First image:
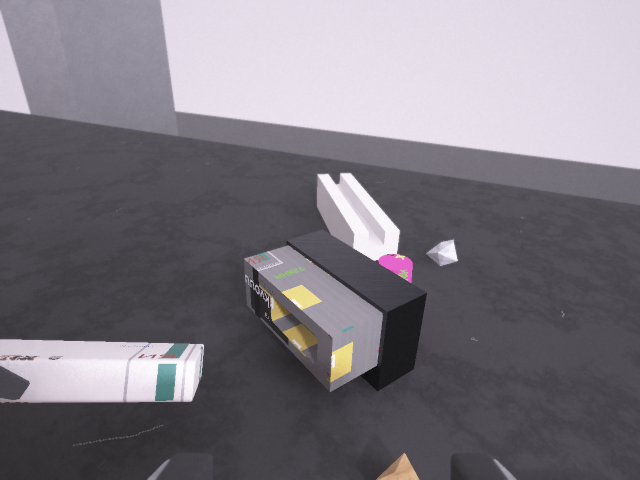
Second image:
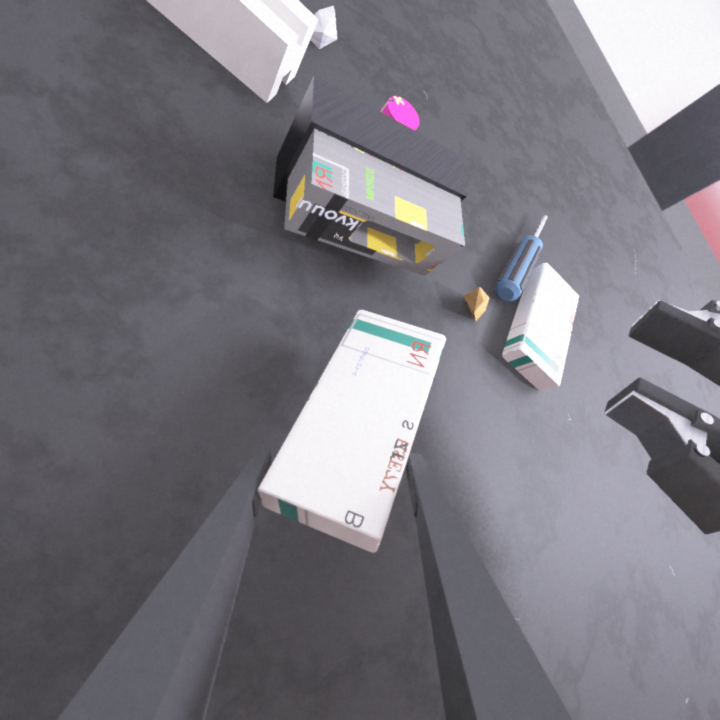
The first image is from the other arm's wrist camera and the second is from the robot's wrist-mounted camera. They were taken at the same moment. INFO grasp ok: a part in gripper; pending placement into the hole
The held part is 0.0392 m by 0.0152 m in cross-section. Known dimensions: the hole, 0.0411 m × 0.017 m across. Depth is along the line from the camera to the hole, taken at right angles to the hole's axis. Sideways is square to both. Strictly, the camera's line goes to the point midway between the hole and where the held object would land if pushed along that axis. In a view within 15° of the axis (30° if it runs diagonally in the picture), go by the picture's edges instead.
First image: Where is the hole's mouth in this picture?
(292, 328)
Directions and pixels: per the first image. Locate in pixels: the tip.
(198, 369)
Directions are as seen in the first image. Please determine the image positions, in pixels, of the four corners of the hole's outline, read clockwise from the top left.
(270, 293), (317, 337), (316, 366), (271, 320)
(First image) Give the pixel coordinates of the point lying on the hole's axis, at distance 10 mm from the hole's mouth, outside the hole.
(274, 336)
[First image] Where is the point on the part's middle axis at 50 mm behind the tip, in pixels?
(64, 368)
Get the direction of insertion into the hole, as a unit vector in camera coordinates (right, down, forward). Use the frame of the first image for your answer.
[0.79, -0.25, 0.55]
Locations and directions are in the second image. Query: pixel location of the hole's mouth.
(393, 243)
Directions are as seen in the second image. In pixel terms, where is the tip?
(399, 333)
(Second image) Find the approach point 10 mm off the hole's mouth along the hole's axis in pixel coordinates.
(394, 261)
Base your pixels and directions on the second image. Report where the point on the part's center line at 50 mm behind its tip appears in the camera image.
(359, 425)
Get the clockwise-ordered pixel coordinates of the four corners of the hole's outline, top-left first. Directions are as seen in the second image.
(365, 218), (438, 247), (417, 264), (347, 240)
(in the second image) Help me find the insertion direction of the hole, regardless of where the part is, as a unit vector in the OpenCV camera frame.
[0.00, -0.94, 0.34]
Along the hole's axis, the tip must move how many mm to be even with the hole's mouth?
46.7 mm
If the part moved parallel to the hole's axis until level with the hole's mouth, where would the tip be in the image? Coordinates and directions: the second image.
(395, 243)
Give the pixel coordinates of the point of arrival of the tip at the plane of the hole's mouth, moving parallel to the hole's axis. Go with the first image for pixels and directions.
(293, 328)
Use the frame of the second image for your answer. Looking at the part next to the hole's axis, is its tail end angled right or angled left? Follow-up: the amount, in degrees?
Left, 18 degrees
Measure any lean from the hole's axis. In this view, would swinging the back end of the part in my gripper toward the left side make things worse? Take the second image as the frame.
Yes
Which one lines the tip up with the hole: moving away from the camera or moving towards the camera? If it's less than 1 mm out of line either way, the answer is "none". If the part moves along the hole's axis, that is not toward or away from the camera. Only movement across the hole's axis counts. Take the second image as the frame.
none
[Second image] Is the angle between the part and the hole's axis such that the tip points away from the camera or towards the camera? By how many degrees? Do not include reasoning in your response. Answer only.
Away, 24 degrees
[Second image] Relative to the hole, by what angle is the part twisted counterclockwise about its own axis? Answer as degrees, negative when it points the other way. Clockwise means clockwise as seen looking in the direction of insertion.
29
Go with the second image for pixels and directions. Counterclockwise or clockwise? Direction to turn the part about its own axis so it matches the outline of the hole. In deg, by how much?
Clockwise, 29 degrees
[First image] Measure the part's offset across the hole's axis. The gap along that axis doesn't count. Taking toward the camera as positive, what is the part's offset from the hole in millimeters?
1.1 mm
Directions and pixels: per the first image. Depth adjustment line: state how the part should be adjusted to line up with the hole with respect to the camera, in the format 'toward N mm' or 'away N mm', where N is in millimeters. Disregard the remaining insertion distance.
away 1.1 mm
